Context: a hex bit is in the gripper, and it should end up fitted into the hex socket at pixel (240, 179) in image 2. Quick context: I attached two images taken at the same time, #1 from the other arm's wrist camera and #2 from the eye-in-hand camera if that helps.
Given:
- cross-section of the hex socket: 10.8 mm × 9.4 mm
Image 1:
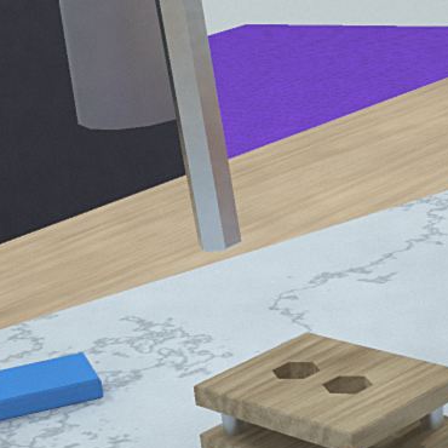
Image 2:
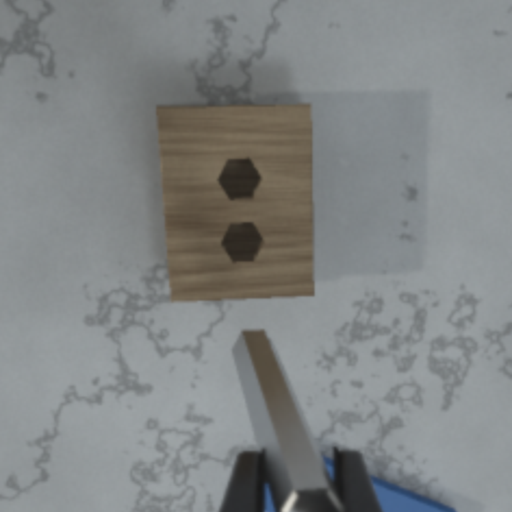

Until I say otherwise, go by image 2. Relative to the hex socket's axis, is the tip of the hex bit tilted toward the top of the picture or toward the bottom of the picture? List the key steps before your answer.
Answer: Tip at [253, 347]
50 mm back along its center line: [284, 436]
If it were straight, that would be at [275, 424]
The difference has a component of 12.4 px toward the bottom of the picture
At about 5.48 px/mm, that's 12.4 / 5.48 = 2.3 mm
Its rear end leans asin(2.3 / 50) = 3° that way, so its tip points toward the top of the picture
Answer: Up
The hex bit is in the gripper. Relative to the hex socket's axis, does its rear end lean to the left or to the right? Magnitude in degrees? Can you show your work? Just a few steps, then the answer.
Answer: Tip at [253, 347]
50 mm back along its center line: [284, 436]
If it were straight, that would be at [275, 424]
The difference has a component of 8.6 px to the right
At about 5.82 px/mm, that's 8.6 / 5.82 = 1.5 mm
Its rear end leans asin(1.5 / 50) = 2° that way, so its tip points to the left
Answer: Right, 2°
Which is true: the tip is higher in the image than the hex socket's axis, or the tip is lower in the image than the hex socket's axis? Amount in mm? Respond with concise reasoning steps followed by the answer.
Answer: Tip at [253, 347], hex socket at [240, 179]
Gap along the axis ≈ 25.6 mm
Pushed straight in, it lands at [245, 321]
Its miss has a component of 142.0 px toward the bottom of the picture
Scale that way ≈ 4.11 px/mm
Offset = 142.0 / 4.11 = 34.5 mm
Answer: Lower, 34.5 mm
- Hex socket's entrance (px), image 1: [347, 384]
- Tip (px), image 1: [220, 245]
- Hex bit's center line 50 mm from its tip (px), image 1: [180, 15]
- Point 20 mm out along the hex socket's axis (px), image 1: [340, 294]
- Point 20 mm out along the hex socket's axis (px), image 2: [245, 186]
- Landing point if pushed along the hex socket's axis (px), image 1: [233, 353]
